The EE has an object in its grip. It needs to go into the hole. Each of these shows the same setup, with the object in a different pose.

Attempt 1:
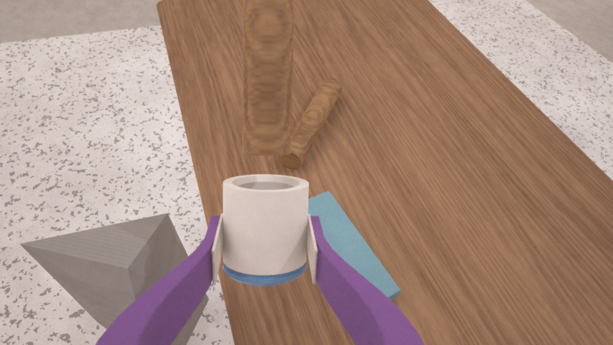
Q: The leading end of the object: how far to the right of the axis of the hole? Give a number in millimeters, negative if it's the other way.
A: 0.0
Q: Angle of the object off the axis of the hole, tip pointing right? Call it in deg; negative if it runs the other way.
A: 0
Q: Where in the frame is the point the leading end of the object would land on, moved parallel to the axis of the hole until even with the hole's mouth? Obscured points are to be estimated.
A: [266, 182]
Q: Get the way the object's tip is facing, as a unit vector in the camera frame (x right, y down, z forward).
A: [-0.03, 0.99, 0.16]

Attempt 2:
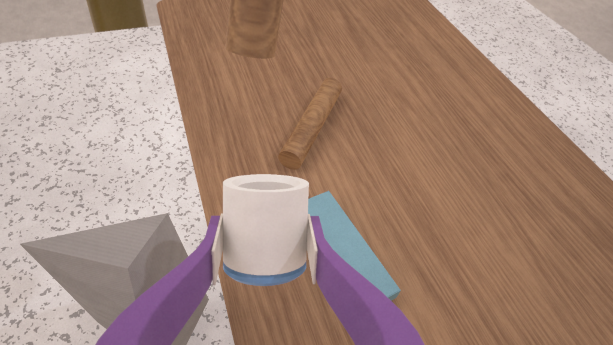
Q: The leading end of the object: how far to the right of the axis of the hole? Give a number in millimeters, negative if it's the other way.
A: -6.1
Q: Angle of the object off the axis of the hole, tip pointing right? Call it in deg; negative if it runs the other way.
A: -7
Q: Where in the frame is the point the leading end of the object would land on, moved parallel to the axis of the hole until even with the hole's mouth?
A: [249, 181]
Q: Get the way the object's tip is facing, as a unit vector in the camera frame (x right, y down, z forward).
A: [-0.19, 0.87, 0.45]

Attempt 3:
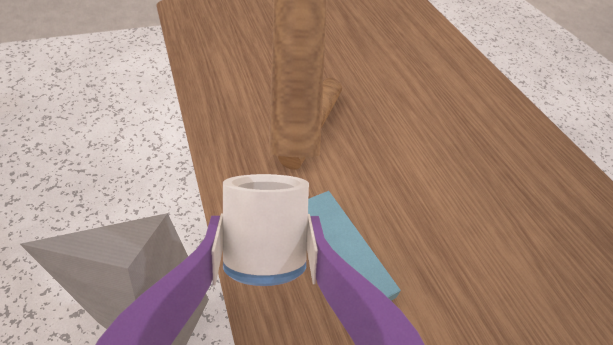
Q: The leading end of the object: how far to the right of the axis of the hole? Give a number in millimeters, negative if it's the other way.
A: 9.5
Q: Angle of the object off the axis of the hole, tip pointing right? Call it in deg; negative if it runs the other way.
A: -1
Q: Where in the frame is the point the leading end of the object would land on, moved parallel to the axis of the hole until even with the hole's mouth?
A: [293, 187]
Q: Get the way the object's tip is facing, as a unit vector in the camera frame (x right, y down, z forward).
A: [-0.04, 0.99, 0.15]

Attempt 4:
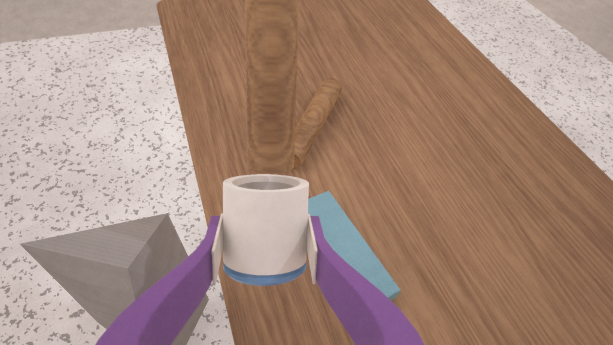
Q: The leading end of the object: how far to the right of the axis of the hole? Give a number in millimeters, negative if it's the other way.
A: 1.4
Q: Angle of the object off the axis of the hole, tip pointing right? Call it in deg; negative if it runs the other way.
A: 0
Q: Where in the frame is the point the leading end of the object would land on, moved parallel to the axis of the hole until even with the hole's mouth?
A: [270, 181]
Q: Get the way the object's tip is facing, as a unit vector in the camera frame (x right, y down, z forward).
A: [-0.04, 0.94, 0.33]

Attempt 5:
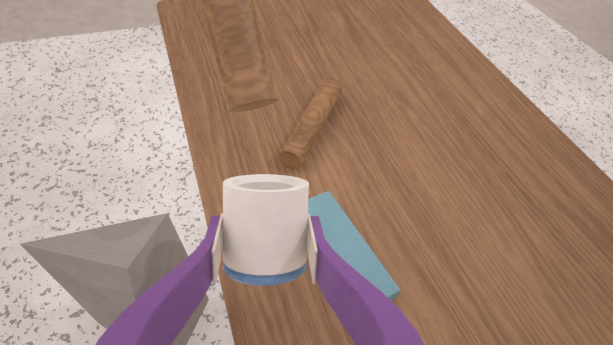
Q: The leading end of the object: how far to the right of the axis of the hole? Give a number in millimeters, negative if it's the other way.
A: -4.7
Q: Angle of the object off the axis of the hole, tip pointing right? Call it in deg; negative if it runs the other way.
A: 15
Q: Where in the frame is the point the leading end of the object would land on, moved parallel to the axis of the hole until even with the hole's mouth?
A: [252, 185]
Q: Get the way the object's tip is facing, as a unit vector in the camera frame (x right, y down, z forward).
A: [0.25, 0.97, 0.02]

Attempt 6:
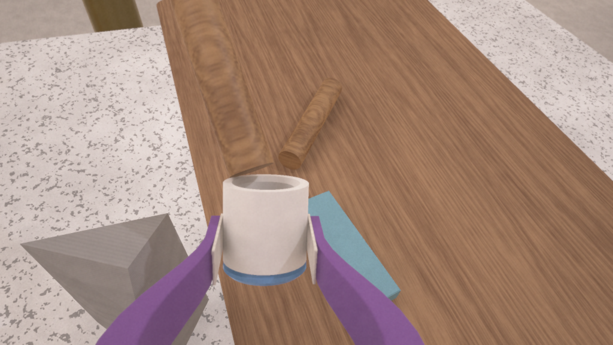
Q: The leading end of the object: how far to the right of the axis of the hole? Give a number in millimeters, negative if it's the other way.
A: -5.3
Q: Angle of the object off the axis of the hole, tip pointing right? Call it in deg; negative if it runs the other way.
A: 19
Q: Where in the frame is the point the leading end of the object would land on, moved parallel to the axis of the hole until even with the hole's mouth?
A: [251, 180]
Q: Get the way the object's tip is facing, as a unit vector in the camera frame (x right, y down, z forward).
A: [0.33, 0.94, -0.05]

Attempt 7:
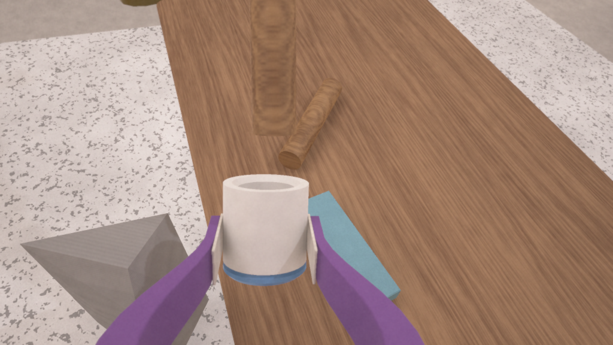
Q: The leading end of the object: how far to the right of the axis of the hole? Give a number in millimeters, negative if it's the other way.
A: 2.7
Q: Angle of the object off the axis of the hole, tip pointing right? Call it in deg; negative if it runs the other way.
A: 2
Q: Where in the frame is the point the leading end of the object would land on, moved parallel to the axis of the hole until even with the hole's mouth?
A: [273, 174]
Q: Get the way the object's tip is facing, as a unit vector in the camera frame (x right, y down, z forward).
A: [0.00, 0.98, 0.20]

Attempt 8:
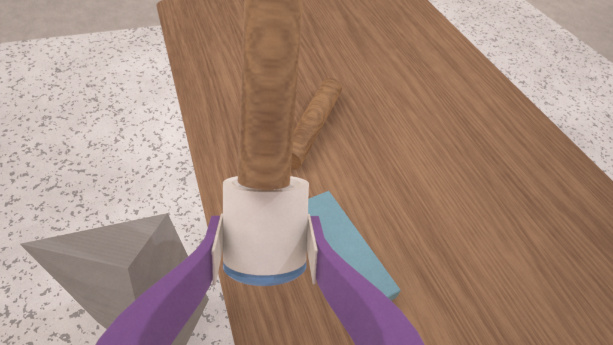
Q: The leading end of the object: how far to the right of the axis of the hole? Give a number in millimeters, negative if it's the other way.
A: -0.8
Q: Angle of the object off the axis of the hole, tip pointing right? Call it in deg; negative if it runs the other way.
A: -2
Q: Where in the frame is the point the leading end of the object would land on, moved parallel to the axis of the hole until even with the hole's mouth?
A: [263, 190]
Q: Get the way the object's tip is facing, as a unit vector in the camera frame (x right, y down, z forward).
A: [-0.08, 0.96, 0.25]
